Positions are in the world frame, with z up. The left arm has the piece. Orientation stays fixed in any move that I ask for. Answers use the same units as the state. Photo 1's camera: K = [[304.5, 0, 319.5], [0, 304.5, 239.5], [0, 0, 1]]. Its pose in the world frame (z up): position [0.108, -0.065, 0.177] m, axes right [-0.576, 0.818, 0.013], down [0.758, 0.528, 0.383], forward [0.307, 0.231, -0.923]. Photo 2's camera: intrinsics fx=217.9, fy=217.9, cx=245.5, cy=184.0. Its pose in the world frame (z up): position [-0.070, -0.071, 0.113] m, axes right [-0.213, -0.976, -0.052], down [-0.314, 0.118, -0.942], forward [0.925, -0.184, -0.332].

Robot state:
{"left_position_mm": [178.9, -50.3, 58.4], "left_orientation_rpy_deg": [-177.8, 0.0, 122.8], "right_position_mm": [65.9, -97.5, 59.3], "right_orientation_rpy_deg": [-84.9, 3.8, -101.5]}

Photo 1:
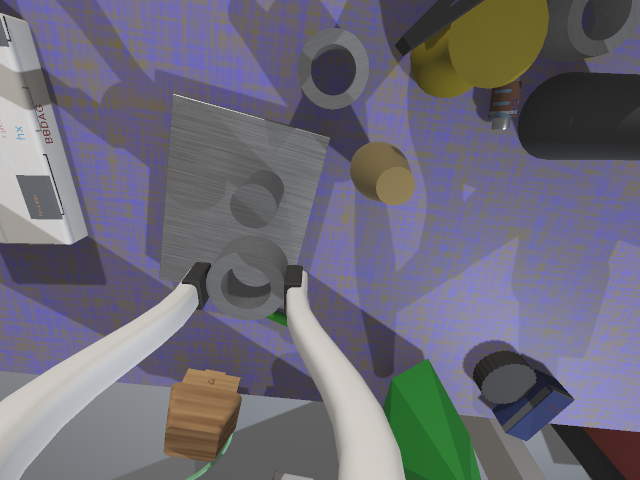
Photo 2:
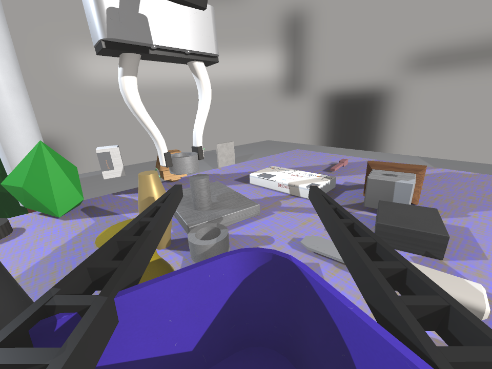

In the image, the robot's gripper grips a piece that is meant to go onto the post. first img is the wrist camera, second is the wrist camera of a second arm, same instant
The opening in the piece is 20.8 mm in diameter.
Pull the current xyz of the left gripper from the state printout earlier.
[178.9, -50.3, 58.4]
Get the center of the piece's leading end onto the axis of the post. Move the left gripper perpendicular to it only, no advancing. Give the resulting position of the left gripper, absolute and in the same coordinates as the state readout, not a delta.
[154.2, -65.6, 58.4]
